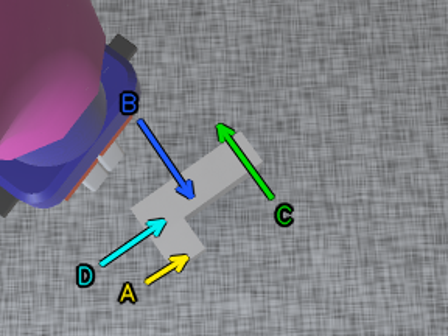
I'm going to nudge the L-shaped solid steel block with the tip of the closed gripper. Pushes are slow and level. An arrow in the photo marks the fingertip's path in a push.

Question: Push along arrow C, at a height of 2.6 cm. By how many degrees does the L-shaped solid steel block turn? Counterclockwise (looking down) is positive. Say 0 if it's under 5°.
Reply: 42
